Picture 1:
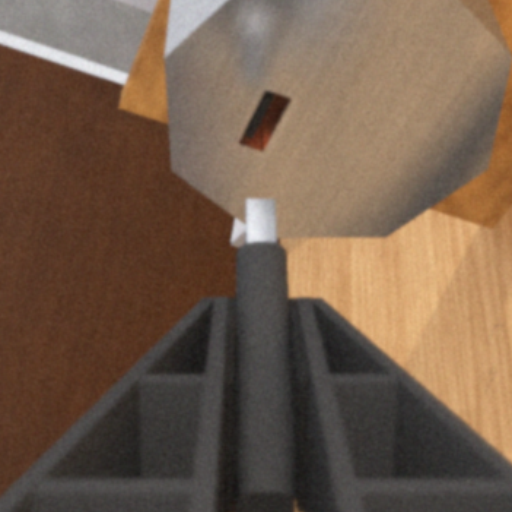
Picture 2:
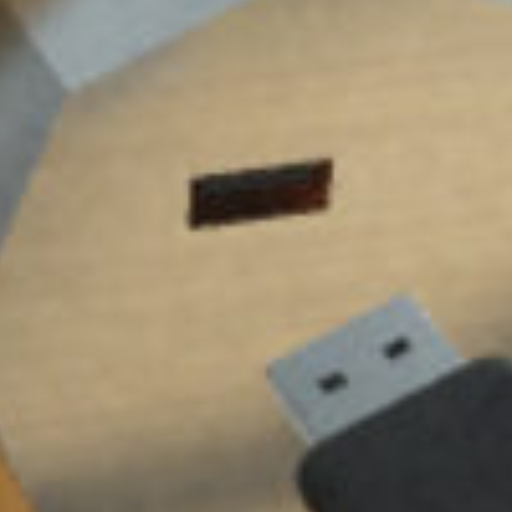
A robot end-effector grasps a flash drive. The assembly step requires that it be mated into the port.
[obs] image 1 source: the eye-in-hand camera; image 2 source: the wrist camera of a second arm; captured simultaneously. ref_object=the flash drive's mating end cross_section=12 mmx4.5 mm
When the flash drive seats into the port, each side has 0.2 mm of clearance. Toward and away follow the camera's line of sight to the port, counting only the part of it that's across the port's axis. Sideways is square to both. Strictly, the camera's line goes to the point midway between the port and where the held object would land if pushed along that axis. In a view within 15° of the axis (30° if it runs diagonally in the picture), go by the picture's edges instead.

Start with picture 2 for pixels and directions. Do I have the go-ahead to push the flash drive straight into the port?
Not yet. Roll the flash drive 23° clockwise, as seen from its back end. Move the flash drive 0.23 cm right and 0.18 cm away from the camera. Then slide it straight in.
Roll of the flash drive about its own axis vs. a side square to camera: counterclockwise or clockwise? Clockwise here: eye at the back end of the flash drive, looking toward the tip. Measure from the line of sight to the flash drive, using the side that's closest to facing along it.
clockwise
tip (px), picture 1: (260, 227)
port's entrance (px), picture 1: (264, 121)
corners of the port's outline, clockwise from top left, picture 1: (265, 89), (291, 98), (263, 151), (238, 143)
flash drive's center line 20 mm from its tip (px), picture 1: (261, 326)
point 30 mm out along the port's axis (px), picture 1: (269, 241)
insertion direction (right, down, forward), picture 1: [-0.01, -0.65, 0.76]
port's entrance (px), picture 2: (260, 194)
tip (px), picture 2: (343, 349)
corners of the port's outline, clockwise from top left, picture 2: (189, 176), (333, 157), (328, 210), (186, 230)
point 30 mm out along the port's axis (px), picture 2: (411, 385)
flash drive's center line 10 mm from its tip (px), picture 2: (397, 419)
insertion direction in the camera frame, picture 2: [-0.36, -0.57, 0.74]
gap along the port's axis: 2.41 cm
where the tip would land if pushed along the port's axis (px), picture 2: (226, 197)
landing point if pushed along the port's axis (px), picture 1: (257, 133)
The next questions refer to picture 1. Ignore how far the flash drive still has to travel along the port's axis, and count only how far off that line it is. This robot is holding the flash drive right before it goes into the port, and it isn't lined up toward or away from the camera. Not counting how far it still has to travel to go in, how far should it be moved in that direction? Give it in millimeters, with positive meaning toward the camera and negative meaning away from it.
+2.6 mm
